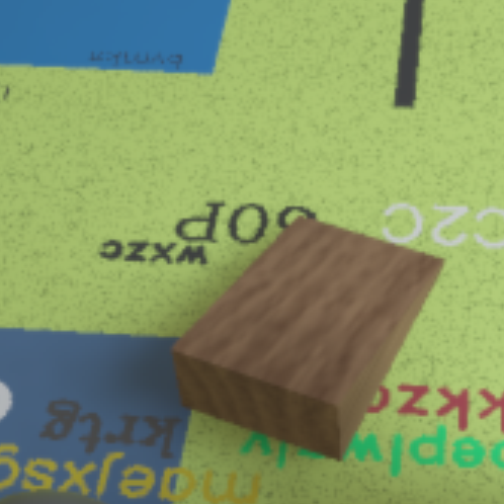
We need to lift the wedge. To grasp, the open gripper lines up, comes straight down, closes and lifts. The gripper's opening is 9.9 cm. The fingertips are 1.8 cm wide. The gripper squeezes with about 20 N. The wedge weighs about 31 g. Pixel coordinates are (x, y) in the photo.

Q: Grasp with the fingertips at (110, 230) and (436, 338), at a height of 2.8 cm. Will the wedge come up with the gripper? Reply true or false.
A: false
